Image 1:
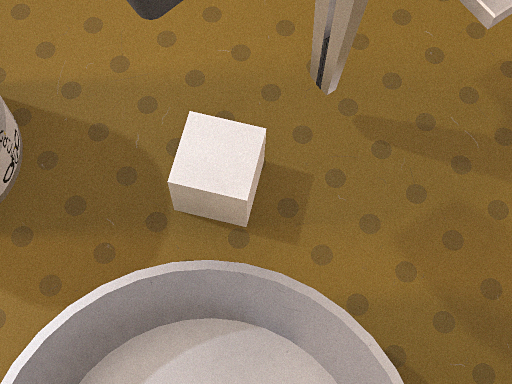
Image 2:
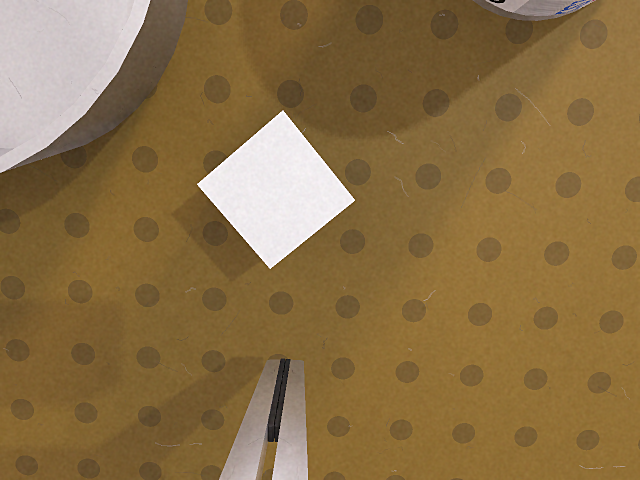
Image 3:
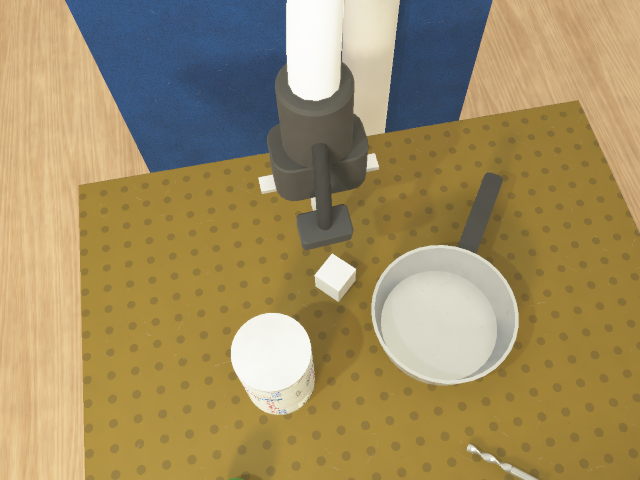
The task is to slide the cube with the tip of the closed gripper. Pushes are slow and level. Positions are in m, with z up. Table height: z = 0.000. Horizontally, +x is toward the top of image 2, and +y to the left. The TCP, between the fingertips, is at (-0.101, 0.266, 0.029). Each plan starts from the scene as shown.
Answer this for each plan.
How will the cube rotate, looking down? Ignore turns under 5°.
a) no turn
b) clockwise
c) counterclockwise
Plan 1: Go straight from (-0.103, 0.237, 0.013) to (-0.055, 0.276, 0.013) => b
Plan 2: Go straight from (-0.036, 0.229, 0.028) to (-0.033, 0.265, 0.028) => c
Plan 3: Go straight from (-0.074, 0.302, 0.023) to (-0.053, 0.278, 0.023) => a
